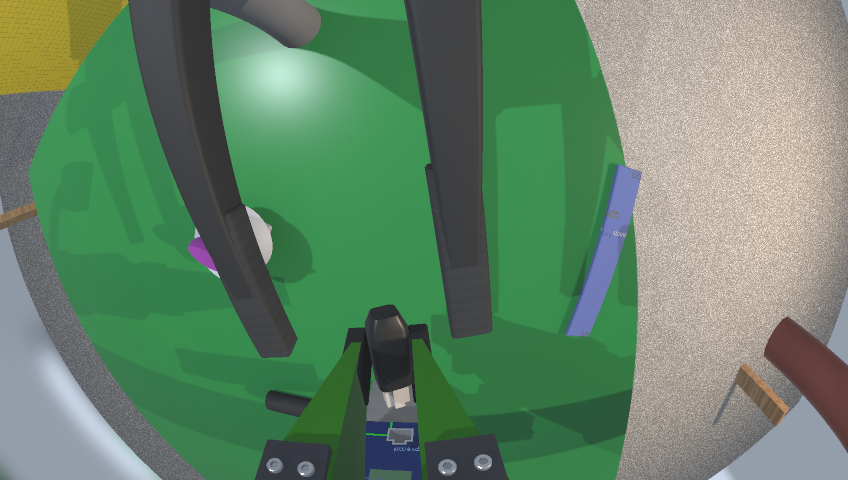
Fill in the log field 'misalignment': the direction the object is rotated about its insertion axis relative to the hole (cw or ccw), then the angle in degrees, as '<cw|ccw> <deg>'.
ccw 25

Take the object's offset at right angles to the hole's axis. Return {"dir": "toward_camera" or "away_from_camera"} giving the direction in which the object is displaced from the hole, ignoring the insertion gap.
{"dir": "away_from_camera"}

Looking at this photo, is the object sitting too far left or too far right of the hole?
It's sitting too far right.

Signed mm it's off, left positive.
-1.3 mm

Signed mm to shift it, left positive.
1.3 mm
